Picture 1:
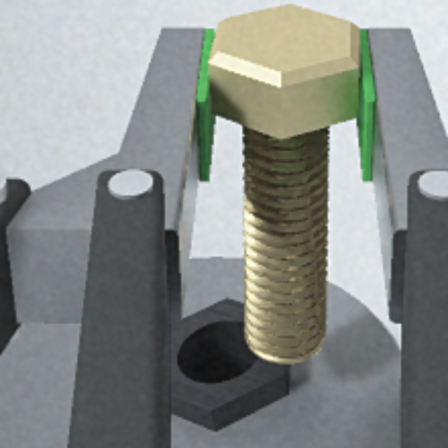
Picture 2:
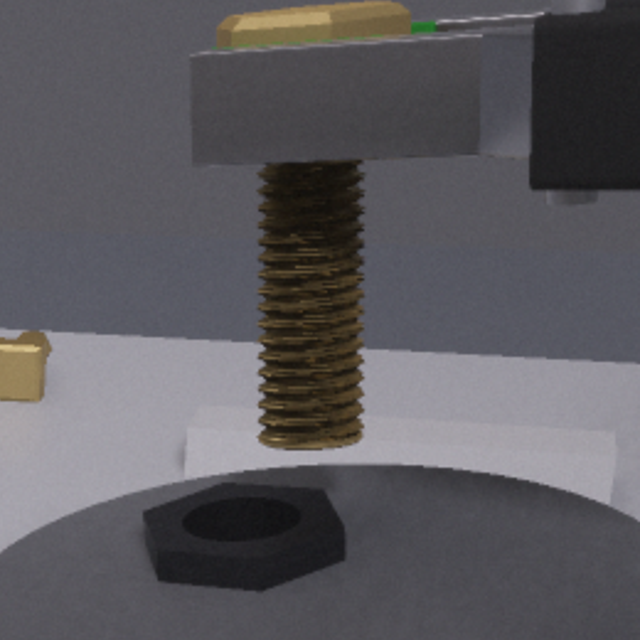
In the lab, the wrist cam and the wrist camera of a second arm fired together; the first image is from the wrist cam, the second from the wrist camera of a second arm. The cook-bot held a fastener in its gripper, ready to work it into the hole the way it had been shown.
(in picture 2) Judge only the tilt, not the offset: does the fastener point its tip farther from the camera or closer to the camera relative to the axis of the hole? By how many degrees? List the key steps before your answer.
If it were straight, the fastener would be seen about 69° from end-on
It's seen about 78° from end-on
Its rear end leans 78 - 69 = 9° farther from the camera, so its tip points closer to the camera
Final answer: Closer, 9°
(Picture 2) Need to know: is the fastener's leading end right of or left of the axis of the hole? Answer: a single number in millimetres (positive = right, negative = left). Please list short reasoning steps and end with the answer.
Tip at (310, 440), hole at (241, 519)
Gap along the axis ≈ 5.6 mm
Pushed straight in, it lands at (312, 484)
Its miss has a component of 72.8 px right
Scale that way ≈ 9.08 px/mm
Offset = 72.8 / 9.08 = 8.0 mm
Final answer: 8.0
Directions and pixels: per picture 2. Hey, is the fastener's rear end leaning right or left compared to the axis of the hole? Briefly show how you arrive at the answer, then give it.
Tip at (310, 440)
30 mm back along its center line: (310, 183)
If it were straight, that would be at (300, 193)
The difference has a component of 11.8 px right
At about 9.5 px/mm, that's 11.8 / 9.5 = 1.2 mm
Its rear end leans asin(1.2 / 30) = 2° that way, so its tip points left
Final answer: Right
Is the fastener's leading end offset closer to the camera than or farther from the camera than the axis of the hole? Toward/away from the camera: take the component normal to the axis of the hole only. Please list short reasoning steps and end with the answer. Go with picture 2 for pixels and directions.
Picture 2: tip at (310, 440), hole at (241, 519)
Picture 1: tip at (285, 336), hole at (219, 351)
Let g be the gap along the axis, d the offset away from picture 2's camera, and s the offset to the right in picture 2
s ≈ 8.0 mm
In picture 2 it looks 8.7 mm out along the axis: 0.92 g + 0.39 d - 0.01 s = 8.7
In picture 1 it looks 9.8 mm across the axis (right is positive): 1.0 d + 0.08 s = 9.8
Solving: g = 5.7 mm, d = 9.2 mm
Final answer: Farther
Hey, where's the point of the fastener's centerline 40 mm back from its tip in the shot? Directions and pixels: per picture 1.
(286, 99)
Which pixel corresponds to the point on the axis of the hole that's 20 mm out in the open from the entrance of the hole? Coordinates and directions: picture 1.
(192, 246)
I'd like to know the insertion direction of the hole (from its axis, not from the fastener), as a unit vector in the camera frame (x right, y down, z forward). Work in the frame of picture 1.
[0.17, 0.89, 0.43]
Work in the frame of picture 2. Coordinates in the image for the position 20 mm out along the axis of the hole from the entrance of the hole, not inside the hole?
(232, 357)
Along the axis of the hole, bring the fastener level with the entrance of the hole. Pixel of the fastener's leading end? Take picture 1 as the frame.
(291, 365)
